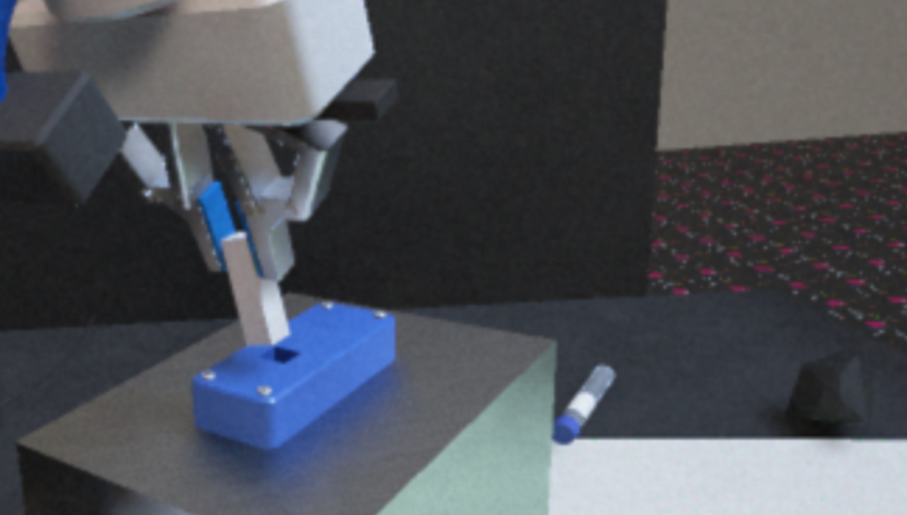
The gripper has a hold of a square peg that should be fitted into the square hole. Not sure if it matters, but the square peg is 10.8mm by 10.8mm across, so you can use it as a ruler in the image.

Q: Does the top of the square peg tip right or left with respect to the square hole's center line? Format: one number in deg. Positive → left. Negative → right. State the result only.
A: 11
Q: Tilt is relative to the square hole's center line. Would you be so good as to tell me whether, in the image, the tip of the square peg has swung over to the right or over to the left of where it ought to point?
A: It has swung 11° over to the right.
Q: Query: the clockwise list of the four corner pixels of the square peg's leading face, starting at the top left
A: (247, 345), (264, 335), (289, 334), (272, 345)
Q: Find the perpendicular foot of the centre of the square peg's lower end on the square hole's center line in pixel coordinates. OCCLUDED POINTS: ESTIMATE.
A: (278, 328)
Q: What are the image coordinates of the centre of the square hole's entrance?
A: (279, 354)
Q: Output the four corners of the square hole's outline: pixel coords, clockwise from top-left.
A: (256, 356), (274, 345), (302, 352), (284, 363)
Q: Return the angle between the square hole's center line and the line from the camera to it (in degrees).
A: 67°
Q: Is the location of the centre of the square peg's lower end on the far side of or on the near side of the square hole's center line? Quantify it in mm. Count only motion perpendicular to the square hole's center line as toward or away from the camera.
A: Hard to tell from this view: somewhere between 20 mm to the near side and 8 mm to the near side. A closer look or another angle would help.
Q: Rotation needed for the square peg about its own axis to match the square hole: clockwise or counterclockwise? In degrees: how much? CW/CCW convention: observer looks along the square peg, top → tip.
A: Unclear from this view: probably between 23° clockwise and 19° counterclockwise. I'd look again from closer, or from another side.
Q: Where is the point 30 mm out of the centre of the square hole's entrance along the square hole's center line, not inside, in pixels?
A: (275, 275)
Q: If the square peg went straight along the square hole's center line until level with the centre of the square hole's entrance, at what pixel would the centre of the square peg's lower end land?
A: (269, 366)
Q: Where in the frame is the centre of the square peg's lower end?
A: (268, 340)
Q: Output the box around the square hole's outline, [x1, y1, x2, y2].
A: [256, 345, 302, 363]
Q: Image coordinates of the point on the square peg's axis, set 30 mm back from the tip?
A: (247, 257)
